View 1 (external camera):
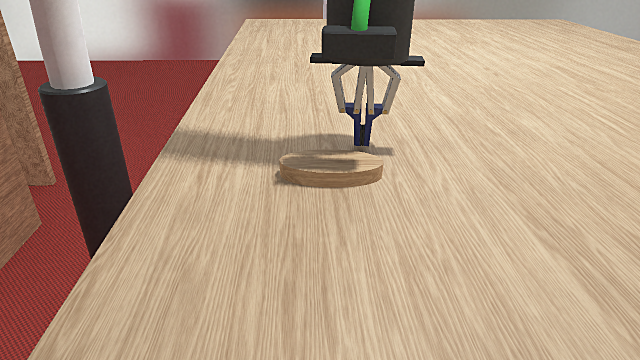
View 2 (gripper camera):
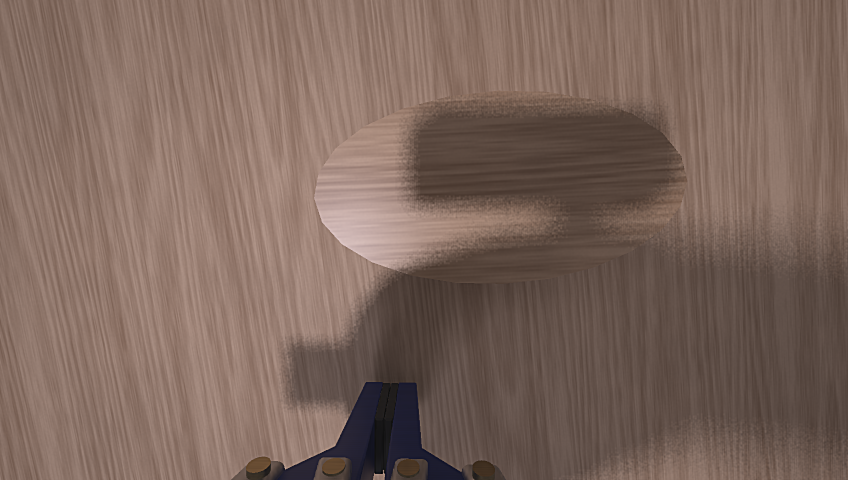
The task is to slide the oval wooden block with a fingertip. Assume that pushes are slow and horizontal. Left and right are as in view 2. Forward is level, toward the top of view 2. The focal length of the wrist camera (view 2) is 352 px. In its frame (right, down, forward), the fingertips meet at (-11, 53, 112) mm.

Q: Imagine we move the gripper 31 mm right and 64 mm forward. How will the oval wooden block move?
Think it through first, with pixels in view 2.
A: The push goes from (390, 406) to (491, 204).
In view 2, it goes mostly up.
The center of mass is at (494, 191).
The push's line passes through the center of mass.
Pushing up, through the center of mass, slides it with almost no turn.
Answer: It slides along with almost no turn.
